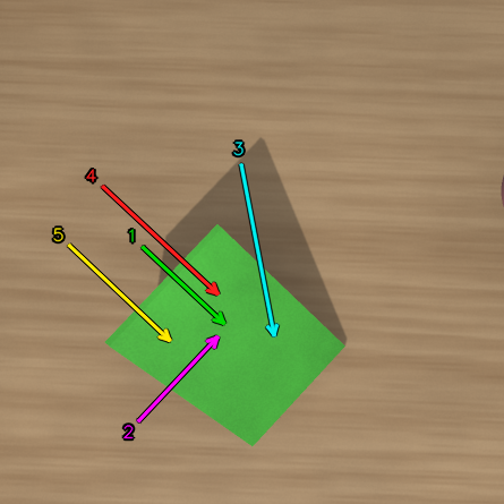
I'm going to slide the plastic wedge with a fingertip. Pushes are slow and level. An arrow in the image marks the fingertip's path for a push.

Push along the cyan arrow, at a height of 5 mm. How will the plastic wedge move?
It slides, and turns clockwise by about 35° (seen from above).
